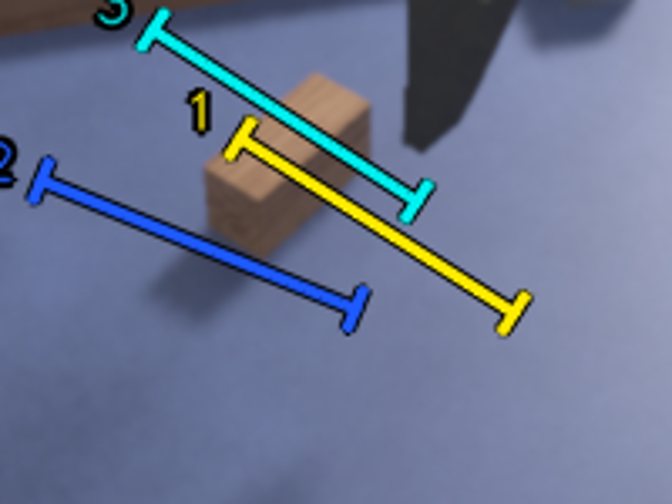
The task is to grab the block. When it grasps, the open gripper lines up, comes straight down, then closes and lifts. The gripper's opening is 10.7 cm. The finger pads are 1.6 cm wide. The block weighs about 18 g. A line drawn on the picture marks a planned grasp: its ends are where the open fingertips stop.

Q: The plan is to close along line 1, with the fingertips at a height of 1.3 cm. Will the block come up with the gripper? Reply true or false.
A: true
